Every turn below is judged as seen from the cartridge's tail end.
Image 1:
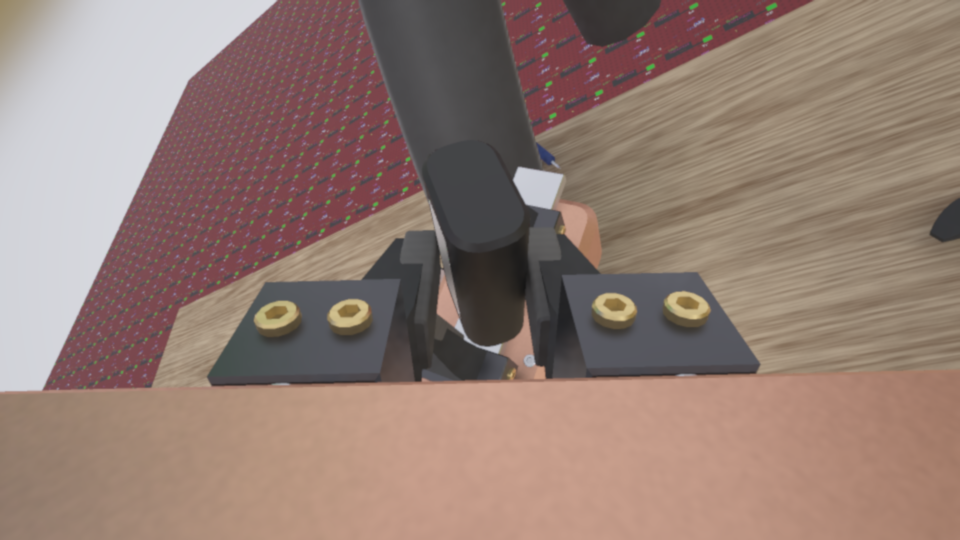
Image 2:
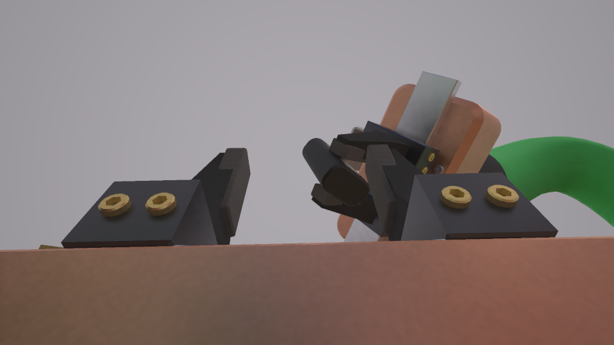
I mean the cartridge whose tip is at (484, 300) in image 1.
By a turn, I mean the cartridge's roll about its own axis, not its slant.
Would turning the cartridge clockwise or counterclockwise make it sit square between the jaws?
clockwise
